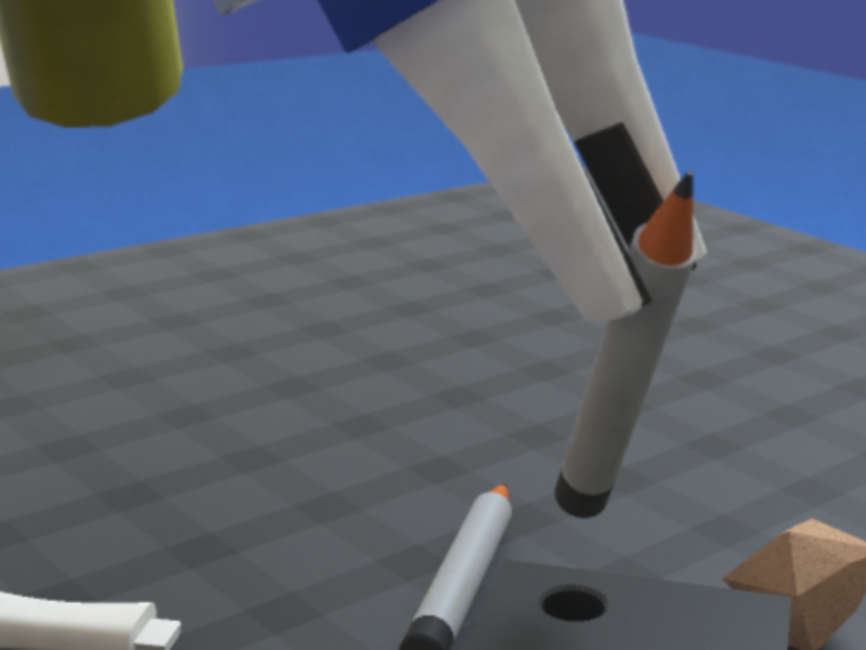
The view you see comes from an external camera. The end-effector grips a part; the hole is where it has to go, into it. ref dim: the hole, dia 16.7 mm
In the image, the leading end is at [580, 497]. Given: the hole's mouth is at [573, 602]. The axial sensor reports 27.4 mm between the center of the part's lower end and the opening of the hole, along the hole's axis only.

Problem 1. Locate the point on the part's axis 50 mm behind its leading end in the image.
[619, 380]

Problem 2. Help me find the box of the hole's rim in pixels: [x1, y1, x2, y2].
[542, 586, 604, 619]

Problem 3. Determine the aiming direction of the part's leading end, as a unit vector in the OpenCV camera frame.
[-0.19, 0.70, 0.69]

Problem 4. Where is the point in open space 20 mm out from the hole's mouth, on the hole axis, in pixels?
[577, 535]

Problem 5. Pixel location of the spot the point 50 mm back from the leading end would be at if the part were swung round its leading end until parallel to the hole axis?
[589, 321]

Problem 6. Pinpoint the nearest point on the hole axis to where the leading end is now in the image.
[578, 510]

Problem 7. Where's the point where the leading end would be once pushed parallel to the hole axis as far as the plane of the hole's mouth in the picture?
[575, 588]

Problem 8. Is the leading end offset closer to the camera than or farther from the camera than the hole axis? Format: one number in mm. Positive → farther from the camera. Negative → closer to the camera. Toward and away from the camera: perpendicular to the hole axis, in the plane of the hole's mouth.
+7.4

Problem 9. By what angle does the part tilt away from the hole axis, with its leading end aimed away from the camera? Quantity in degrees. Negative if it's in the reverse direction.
+28.1

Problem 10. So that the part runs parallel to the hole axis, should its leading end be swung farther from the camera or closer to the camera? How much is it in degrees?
closer, 28.1°

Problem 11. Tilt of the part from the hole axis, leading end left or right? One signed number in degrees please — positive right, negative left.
-9.2

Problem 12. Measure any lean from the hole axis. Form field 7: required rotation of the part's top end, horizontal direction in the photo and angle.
Left, 9.2°

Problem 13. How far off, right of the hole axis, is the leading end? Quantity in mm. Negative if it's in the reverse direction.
+0.3

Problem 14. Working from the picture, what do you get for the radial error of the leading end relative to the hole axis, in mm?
7.4 mm
